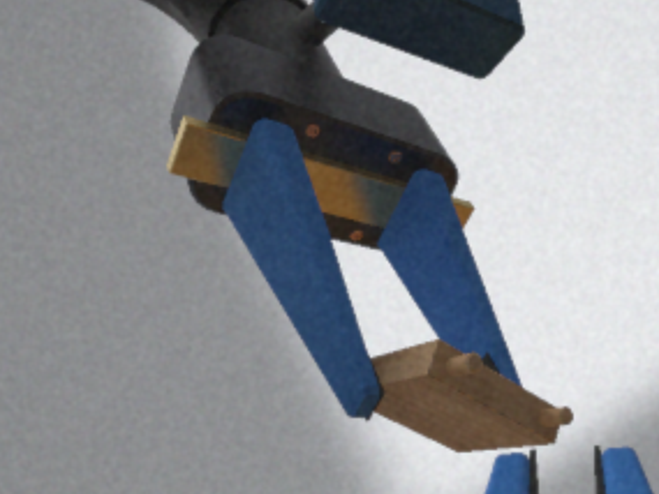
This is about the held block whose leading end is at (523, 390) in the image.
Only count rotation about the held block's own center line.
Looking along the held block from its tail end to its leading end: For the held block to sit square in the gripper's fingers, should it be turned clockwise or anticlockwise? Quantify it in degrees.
20 deg clockwise
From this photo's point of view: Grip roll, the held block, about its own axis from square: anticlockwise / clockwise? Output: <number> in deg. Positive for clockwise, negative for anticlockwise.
20
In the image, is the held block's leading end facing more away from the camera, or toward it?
Toward
